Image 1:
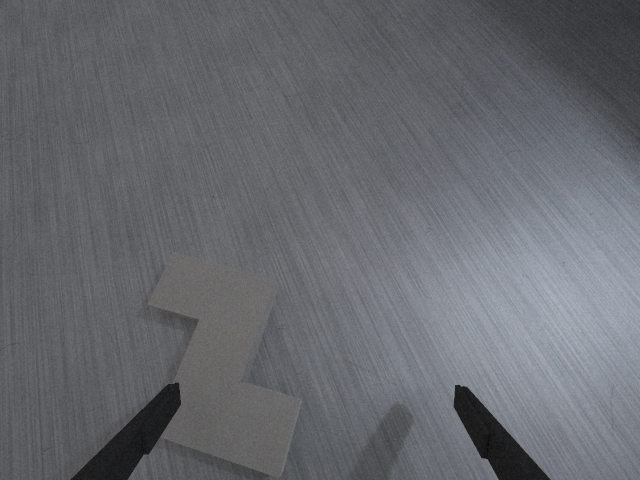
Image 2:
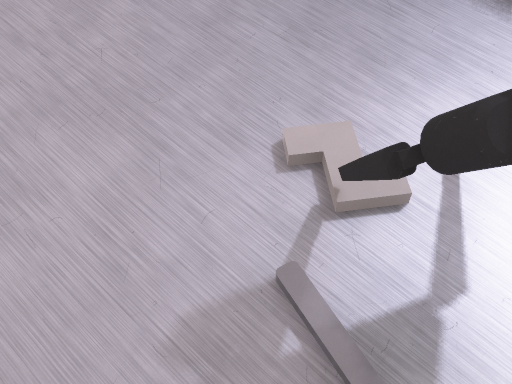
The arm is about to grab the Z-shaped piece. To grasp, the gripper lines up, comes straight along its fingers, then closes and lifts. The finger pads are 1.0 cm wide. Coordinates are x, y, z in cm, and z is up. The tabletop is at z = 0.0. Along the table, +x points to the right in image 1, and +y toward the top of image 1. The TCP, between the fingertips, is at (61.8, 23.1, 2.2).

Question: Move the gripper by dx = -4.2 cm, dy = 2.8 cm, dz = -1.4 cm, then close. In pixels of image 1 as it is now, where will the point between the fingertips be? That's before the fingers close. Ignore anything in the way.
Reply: (229, 328)

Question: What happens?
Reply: It's held firmly, and lifts cleanly.

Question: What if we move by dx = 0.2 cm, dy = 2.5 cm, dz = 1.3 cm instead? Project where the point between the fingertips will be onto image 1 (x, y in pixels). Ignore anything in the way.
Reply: (319, 325)

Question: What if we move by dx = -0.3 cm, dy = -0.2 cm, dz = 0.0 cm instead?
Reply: (309, 398)
